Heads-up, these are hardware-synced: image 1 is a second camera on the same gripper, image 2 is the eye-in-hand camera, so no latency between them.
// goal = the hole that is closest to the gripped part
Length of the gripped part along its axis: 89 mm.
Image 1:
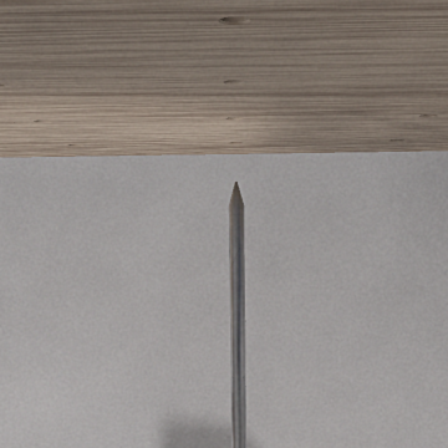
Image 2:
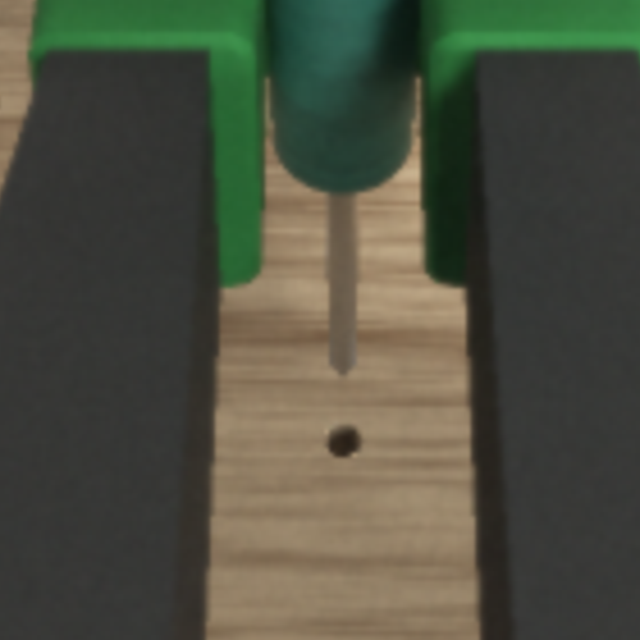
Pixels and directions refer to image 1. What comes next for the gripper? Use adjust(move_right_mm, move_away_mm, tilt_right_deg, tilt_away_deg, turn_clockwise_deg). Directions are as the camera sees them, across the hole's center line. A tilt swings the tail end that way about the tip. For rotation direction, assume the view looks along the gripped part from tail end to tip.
adjust(0.0, -0.2, 0, 0, 0)
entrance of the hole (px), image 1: (235, 82)
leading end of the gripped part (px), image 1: (236, 181)
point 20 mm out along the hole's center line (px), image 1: (237, 259)
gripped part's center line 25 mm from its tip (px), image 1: (238, 394)
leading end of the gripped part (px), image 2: (342, 376)
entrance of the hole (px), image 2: (342, 440)
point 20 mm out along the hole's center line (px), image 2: (342, 323)
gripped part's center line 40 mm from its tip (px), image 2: (342, 77)
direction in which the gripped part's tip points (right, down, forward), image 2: [0.00, 0.50, 0.87]
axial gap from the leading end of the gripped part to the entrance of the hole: 11.0 mm
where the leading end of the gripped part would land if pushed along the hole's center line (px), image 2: (342, 437)
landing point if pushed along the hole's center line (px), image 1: (235, 82)
